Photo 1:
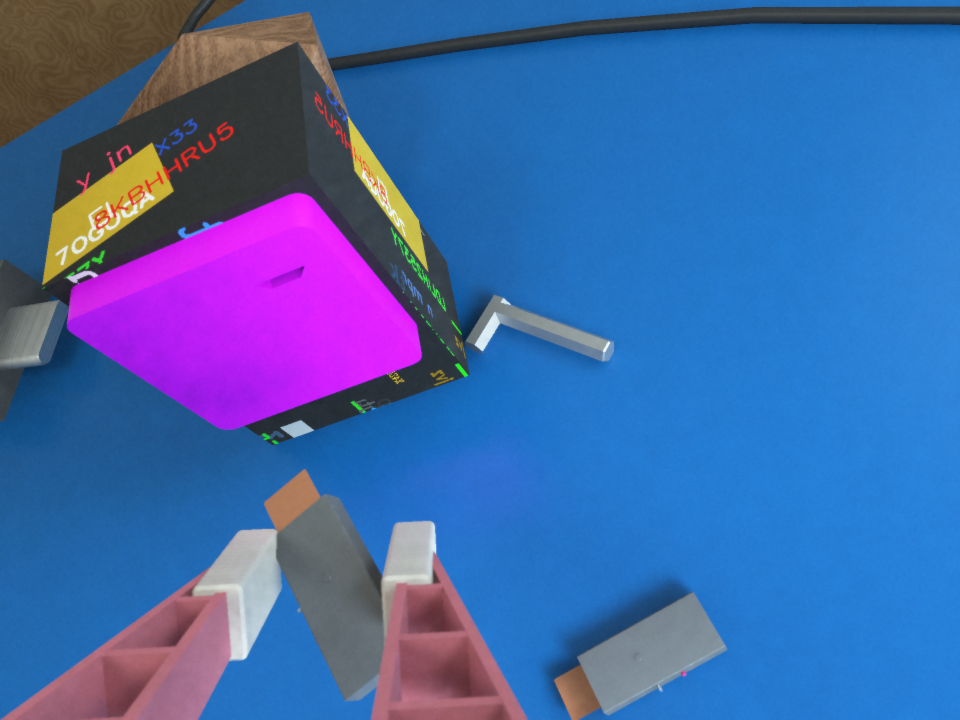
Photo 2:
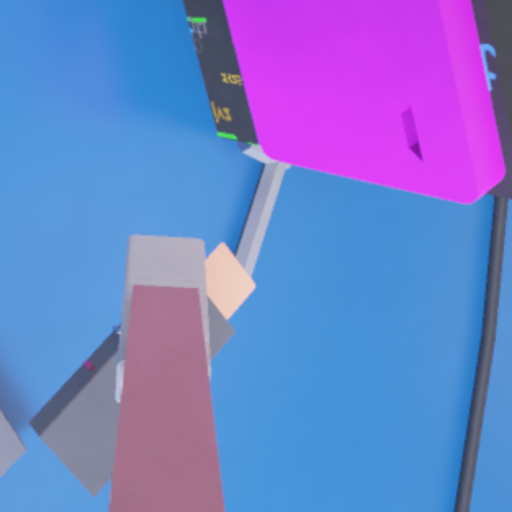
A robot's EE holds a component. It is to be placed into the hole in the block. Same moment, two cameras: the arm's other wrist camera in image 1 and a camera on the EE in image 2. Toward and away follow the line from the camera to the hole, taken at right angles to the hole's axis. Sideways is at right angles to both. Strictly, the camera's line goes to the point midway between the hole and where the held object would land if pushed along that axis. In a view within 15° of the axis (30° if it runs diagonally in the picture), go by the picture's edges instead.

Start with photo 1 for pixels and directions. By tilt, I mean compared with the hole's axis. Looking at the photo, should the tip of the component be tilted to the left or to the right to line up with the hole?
To the right.

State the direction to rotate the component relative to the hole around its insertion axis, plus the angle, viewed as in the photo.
clockwise, 5°

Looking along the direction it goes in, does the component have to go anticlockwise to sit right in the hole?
No

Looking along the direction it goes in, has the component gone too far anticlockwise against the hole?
Yes

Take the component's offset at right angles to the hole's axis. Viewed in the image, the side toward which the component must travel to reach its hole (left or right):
Right

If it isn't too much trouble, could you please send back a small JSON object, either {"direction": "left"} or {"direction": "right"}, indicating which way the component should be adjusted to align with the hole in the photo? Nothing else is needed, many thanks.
{"direction": "right"}

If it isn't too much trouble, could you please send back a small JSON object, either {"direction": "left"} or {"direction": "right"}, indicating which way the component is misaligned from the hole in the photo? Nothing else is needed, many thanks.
{"direction": "left"}

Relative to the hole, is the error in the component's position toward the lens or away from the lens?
Toward the lens

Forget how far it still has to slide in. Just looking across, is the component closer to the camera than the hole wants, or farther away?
closer

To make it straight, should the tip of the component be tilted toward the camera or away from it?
The tip should be tilted 5° toward the camera.
